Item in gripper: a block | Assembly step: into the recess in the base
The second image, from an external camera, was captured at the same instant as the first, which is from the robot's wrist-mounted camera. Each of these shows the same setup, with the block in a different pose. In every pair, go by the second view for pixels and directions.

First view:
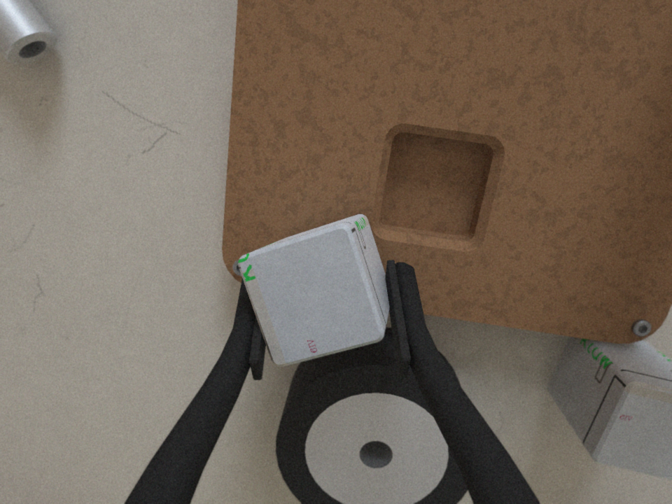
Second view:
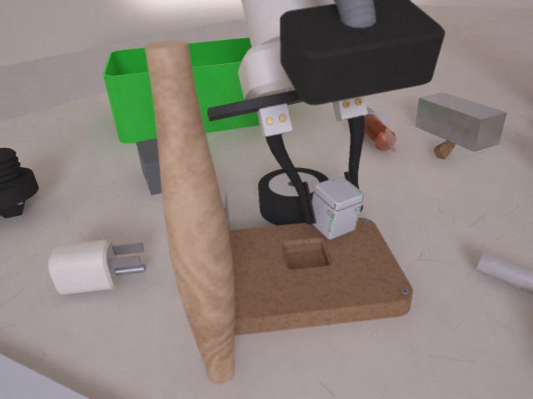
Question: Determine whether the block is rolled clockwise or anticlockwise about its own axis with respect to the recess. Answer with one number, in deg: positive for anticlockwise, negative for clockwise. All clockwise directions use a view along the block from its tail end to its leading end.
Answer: 27
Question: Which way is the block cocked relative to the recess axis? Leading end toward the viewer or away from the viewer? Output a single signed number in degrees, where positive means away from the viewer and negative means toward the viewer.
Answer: 5
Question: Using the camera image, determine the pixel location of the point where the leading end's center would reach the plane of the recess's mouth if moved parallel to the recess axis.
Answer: (331, 228)
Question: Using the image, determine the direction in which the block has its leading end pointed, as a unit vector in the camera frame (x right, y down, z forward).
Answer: [-0.09, 0.80, 0.60]

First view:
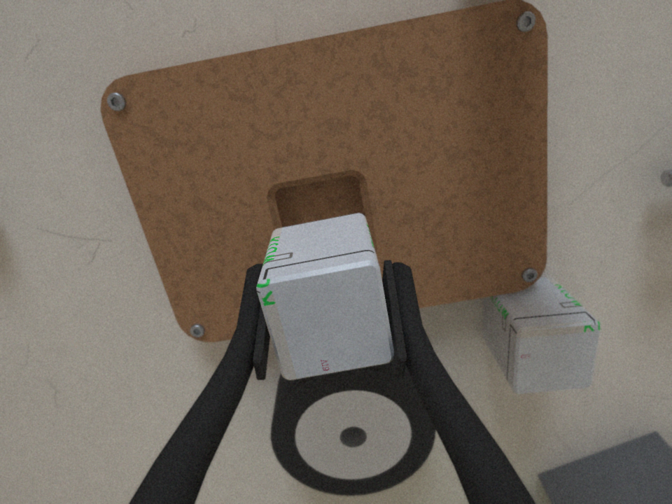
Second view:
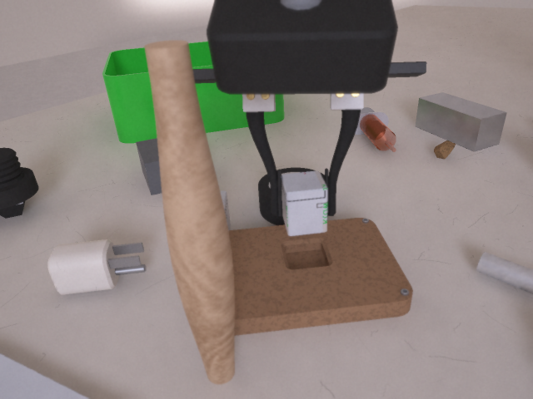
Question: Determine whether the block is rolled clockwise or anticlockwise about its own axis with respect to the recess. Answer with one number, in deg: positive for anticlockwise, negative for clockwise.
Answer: 1
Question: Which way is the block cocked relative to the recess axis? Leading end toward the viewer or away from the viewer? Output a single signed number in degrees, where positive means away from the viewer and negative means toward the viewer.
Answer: 0
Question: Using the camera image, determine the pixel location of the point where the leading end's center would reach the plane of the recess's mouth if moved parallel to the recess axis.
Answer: (304, 249)
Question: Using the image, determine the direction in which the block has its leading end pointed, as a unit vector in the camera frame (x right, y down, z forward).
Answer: [0.06, 0.86, 0.50]

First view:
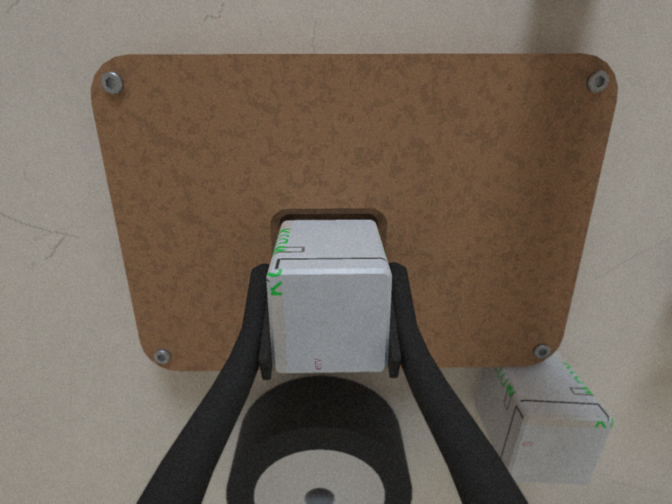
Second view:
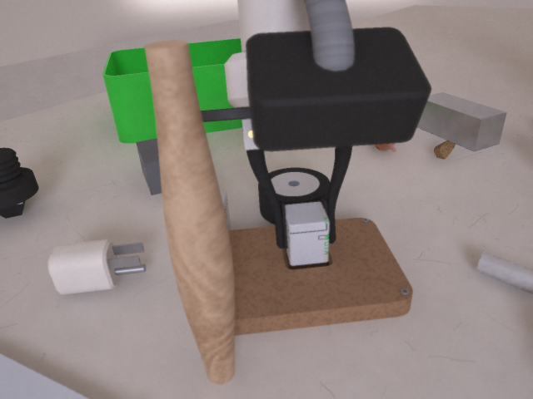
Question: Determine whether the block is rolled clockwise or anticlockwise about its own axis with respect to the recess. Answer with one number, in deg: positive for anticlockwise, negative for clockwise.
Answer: 0
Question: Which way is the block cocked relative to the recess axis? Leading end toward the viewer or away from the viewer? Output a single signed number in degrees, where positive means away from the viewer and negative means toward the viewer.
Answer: 0
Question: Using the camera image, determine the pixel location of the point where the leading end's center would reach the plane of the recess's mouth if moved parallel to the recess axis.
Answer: (306, 253)
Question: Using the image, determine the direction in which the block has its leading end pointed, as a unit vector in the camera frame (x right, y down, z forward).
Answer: [0.05, 0.86, 0.50]

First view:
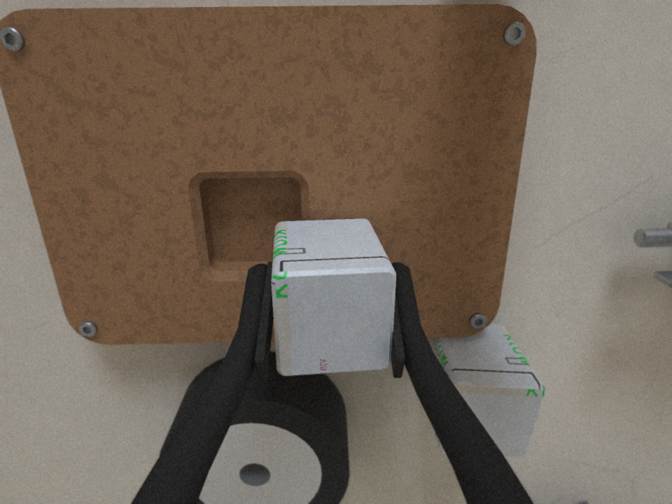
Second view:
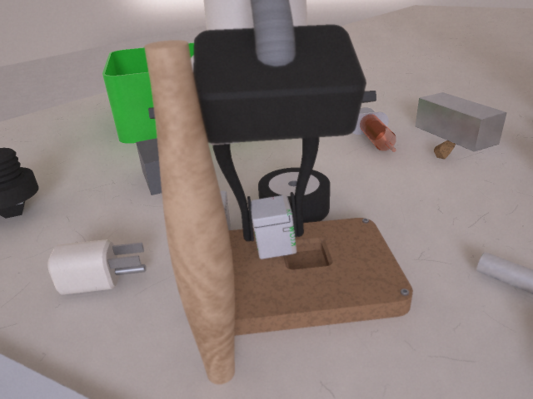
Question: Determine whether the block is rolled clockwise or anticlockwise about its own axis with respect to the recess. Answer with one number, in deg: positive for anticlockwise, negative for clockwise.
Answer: -1
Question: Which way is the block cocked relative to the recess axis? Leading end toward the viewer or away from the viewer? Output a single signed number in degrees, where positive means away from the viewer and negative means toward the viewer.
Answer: 0
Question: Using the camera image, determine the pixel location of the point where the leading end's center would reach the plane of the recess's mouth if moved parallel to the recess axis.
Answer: (276, 247)
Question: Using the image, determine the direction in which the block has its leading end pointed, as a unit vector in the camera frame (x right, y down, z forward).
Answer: [0.13, 0.85, 0.50]
